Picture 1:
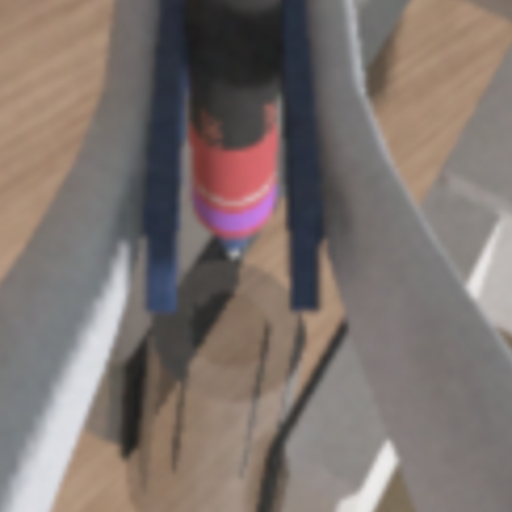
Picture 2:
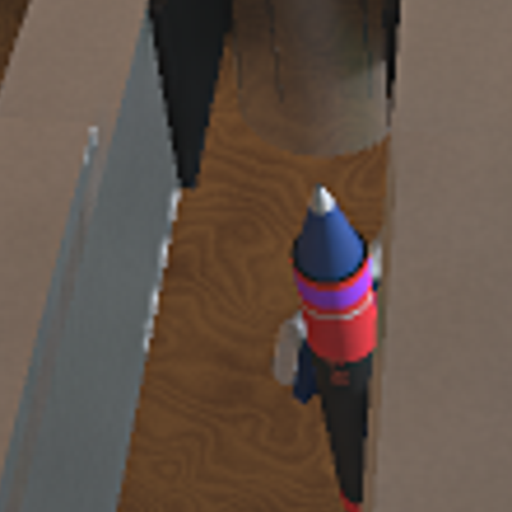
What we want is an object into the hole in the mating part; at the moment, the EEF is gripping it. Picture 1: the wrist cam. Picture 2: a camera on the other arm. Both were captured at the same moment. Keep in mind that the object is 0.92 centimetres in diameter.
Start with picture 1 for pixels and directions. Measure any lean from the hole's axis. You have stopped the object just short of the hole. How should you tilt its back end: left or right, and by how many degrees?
Right, 3.7°
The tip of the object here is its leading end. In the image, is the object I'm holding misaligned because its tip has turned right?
Yes
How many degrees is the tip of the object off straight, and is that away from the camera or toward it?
9.2°, away from the camera
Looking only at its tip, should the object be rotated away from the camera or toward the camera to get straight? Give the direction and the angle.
Toward the camera, 9.2°
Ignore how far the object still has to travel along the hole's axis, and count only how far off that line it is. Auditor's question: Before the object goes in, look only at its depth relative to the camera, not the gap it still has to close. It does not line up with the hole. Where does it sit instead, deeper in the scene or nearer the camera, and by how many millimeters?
Deeper in the scene, 2 mm
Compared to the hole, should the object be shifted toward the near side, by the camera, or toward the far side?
Toward the near side, 2 mm.
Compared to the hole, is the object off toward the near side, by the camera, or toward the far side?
Toward the far side, 2 mm.
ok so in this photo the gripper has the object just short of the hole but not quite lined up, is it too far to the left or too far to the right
too far to the left
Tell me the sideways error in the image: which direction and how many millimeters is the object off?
Left, 1 mm
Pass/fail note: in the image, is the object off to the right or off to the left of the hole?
Off to the left
